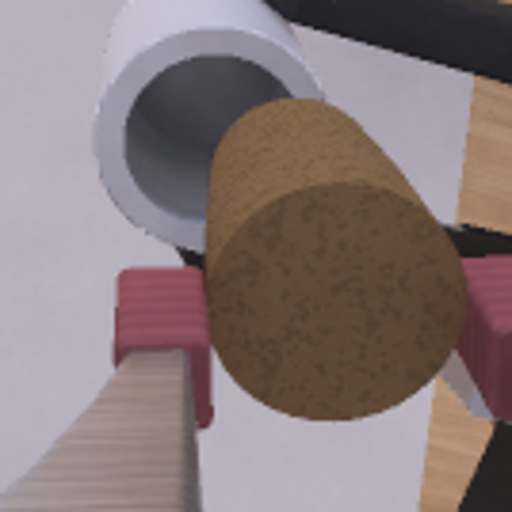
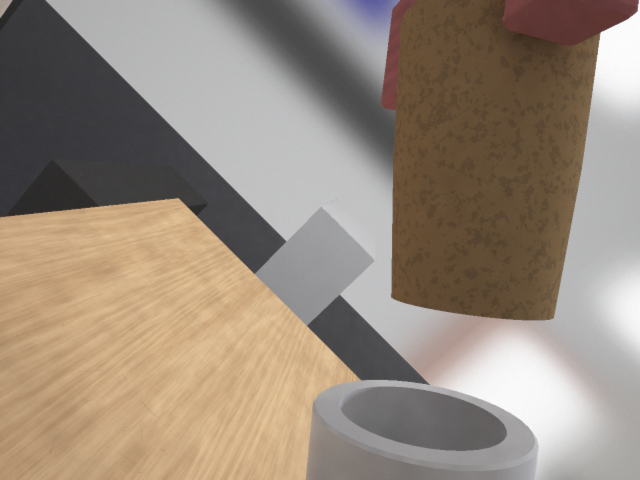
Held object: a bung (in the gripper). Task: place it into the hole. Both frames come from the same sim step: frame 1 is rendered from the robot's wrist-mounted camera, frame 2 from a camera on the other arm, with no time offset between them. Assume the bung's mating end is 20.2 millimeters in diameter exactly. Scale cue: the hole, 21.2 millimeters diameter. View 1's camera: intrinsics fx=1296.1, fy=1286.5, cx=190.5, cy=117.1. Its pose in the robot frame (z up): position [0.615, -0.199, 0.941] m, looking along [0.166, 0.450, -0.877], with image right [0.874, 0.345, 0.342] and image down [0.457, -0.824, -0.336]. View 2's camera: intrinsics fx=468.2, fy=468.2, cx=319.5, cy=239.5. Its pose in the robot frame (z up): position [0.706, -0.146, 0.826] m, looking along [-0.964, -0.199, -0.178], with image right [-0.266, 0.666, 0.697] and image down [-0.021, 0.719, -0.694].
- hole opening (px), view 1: (214, 141)
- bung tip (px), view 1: (294, 177)
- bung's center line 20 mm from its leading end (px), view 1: (318, 249)
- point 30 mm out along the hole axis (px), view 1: (230, 237)
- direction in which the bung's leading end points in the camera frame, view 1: [-0.03, -0.28, 0.96]
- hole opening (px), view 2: (420, 413)
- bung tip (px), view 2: (468, 305)
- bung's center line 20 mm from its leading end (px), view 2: (484, 131)
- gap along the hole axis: 15.4 mm
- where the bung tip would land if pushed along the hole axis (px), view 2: (455, 438)
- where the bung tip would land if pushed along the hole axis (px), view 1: (279, 134)
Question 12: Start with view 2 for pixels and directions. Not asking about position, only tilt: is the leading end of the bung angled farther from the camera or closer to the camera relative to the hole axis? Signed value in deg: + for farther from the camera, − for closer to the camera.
0
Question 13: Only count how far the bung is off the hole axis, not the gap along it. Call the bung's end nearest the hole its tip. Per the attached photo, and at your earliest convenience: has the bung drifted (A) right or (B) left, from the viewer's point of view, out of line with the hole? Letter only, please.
A
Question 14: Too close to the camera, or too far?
Too close.
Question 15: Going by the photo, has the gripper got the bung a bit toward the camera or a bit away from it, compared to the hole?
A bit toward the camera, 6.2 mm.
